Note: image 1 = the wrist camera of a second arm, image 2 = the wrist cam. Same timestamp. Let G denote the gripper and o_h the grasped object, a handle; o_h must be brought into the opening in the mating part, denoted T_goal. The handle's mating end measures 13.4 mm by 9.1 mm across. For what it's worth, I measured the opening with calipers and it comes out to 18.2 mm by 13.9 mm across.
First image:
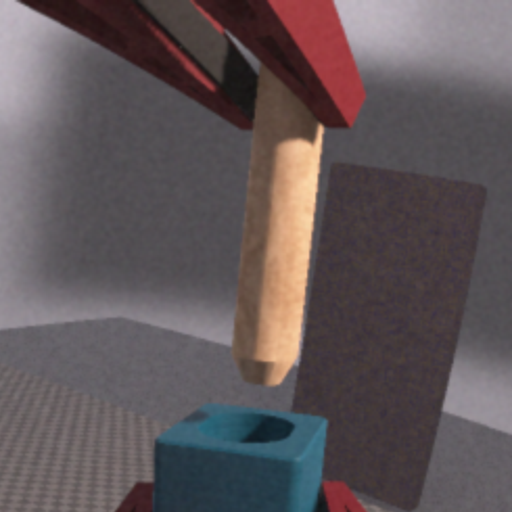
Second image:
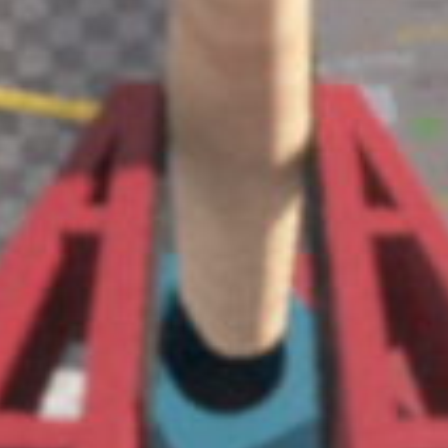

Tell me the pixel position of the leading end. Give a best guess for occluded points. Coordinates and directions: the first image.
[262, 379]

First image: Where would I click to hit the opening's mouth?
[247, 426]

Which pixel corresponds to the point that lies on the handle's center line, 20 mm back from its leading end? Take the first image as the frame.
[276, 247]

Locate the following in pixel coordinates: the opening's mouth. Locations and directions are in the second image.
[218, 342]

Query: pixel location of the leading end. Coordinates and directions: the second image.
[230, 312]

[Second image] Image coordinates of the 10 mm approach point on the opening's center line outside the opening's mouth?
[216, 312]

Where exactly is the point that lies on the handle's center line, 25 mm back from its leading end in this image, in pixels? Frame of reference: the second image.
[232, 216]

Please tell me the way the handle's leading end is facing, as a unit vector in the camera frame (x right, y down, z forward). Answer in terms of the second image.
[0.01, 0.49, 0.87]

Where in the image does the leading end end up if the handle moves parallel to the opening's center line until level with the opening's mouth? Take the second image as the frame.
[231, 334]

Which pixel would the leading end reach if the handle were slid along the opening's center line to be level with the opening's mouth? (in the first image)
[258, 427]

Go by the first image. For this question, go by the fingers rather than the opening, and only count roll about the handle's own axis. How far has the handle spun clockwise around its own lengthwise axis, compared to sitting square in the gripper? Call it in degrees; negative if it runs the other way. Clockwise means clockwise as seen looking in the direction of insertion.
-30

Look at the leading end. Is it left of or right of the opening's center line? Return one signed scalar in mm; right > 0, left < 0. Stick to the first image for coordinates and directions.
+1.7

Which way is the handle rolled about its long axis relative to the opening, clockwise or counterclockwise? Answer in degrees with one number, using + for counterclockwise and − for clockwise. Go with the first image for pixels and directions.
+1

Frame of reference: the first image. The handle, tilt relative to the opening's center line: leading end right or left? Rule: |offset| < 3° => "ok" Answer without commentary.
ok

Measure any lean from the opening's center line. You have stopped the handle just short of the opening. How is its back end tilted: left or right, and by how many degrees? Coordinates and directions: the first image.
Right, 2°
